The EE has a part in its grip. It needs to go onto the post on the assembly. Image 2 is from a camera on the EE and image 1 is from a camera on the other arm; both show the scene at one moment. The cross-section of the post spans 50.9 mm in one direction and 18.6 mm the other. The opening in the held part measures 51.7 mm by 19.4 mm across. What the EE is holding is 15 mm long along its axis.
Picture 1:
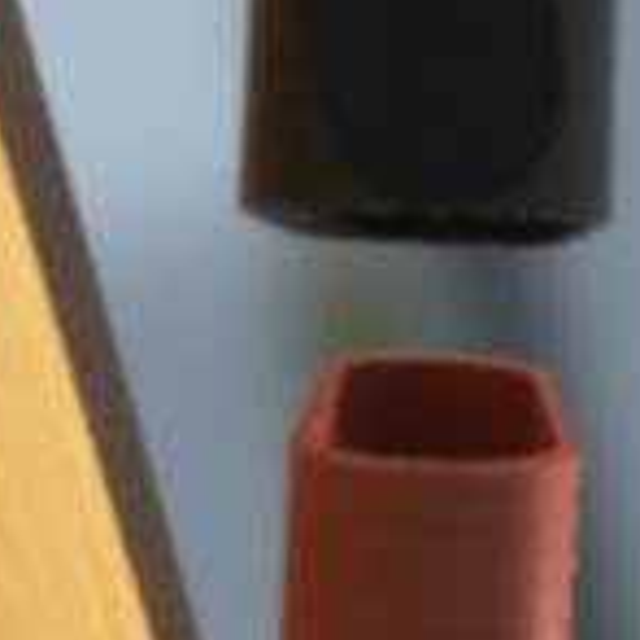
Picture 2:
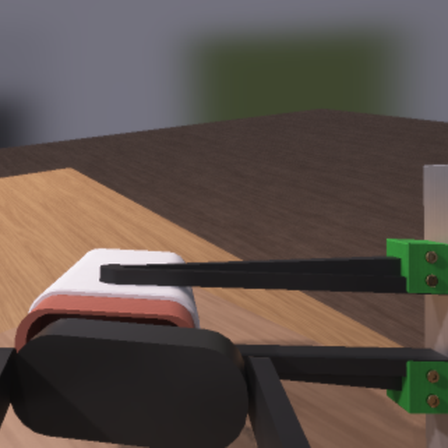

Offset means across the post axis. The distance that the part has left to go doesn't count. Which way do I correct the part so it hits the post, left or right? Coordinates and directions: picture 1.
right

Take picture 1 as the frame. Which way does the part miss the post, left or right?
left

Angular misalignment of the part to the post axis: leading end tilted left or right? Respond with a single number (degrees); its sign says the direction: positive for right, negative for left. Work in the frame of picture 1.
1

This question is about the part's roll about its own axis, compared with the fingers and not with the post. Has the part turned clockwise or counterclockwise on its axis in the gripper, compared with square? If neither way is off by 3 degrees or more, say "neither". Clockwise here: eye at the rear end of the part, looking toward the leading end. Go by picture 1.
neither

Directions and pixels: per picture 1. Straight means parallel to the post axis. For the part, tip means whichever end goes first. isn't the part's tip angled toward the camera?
yes

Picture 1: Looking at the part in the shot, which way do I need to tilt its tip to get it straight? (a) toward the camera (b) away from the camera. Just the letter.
b

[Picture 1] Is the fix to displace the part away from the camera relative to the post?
Yes

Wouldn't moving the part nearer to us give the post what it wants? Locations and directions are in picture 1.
No

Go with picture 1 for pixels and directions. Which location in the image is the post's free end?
(435, 401)

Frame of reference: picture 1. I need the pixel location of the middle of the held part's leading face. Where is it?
(427, 231)

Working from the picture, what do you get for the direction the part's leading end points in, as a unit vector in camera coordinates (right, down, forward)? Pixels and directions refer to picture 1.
[-0.04, 0.99, -0.11]

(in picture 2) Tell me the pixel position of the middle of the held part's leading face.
(136, 368)

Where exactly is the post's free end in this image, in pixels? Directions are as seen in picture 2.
(106, 346)

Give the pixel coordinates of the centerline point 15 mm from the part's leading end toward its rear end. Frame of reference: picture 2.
(125, 391)

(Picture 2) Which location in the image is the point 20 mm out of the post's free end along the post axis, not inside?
(96, 371)

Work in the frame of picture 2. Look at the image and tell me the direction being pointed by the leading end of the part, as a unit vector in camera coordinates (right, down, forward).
[0.13, 0.11, 0.99]

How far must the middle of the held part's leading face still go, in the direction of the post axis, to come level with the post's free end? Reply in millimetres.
13.1 mm

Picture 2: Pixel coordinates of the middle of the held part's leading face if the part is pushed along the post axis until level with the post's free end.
(138, 352)

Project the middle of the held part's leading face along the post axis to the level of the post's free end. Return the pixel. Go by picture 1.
(417, 422)

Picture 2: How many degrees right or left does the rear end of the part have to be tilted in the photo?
6° right.
